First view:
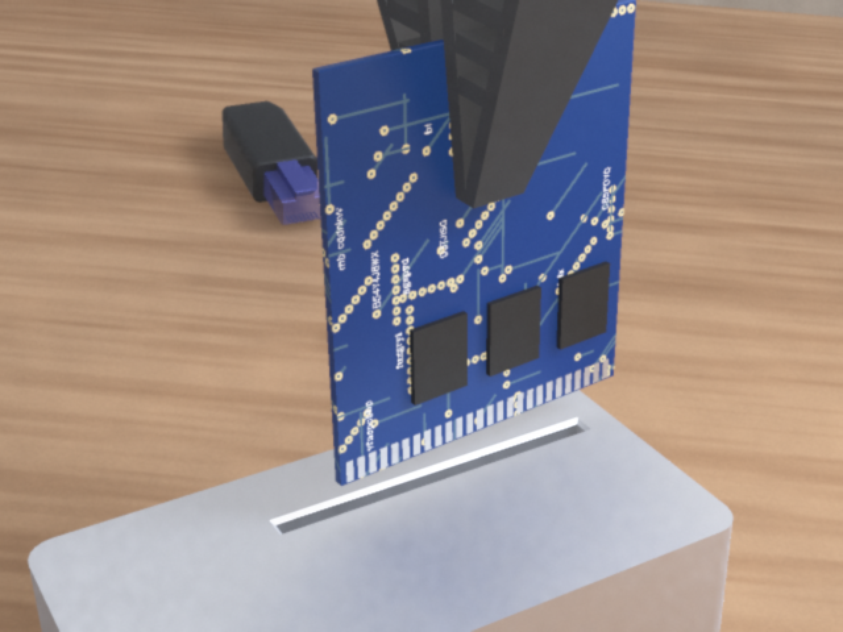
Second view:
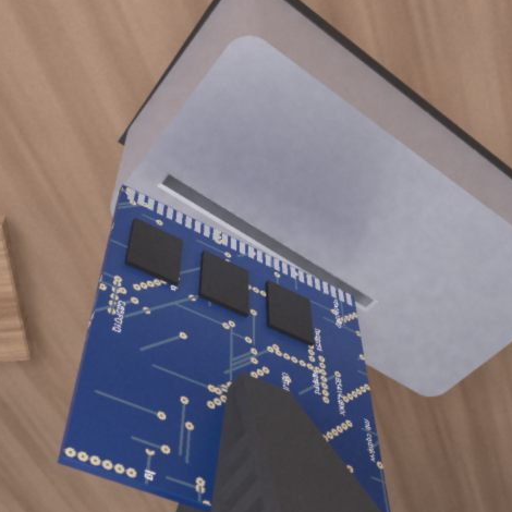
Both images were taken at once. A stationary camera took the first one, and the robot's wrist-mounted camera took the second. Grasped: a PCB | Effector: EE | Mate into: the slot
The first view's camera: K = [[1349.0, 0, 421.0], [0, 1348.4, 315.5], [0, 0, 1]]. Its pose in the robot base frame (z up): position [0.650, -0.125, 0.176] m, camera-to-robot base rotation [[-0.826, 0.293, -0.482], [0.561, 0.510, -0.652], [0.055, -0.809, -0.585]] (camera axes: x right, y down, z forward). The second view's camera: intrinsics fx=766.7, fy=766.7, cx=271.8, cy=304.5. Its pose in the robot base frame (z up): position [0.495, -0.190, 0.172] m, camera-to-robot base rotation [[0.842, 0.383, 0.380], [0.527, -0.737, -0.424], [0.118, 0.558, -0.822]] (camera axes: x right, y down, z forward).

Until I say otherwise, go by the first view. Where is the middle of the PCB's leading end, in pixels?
(482, 426)

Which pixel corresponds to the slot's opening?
(438, 472)

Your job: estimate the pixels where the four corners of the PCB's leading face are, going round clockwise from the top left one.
(339, 480), (604, 373), (610, 377), (345, 485)

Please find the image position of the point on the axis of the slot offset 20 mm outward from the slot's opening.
(436, 363)

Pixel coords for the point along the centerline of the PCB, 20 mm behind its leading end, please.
(483, 315)

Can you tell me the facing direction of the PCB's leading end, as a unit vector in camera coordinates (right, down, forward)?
[0.02, 0.88, 0.48]

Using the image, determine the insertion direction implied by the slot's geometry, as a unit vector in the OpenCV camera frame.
[0.02, 0.88, 0.48]

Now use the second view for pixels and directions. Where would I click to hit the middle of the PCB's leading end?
(243, 245)

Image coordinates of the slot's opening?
(274, 247)

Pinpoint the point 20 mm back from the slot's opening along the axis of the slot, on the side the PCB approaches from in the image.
(277, 310)

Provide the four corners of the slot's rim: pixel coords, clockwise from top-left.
(168, 175), (374, 302), (366, 309), (161, 185)

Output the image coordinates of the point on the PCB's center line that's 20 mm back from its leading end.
(243, 311)

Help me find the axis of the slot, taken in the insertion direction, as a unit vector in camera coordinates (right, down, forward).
[-0.03, -0.65, 0.76]

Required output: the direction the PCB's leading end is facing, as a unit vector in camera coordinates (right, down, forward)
[-0.03, -0.65, 0.76]

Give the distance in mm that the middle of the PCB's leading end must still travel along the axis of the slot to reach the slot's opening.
6.1 mm

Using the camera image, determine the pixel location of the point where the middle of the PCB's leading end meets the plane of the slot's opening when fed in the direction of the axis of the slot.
(243, 228)

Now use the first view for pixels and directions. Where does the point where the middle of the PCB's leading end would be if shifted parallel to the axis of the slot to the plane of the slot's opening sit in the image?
(482, 458)

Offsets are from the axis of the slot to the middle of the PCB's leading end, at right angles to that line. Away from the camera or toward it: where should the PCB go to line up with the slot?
Toward it

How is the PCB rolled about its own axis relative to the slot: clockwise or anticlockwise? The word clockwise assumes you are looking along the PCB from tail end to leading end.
anticlockwise

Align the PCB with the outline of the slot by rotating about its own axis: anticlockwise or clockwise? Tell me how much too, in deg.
6 deg clockwise

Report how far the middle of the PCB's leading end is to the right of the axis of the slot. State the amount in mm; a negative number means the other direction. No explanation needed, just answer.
7.1

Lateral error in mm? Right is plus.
7.1 mm
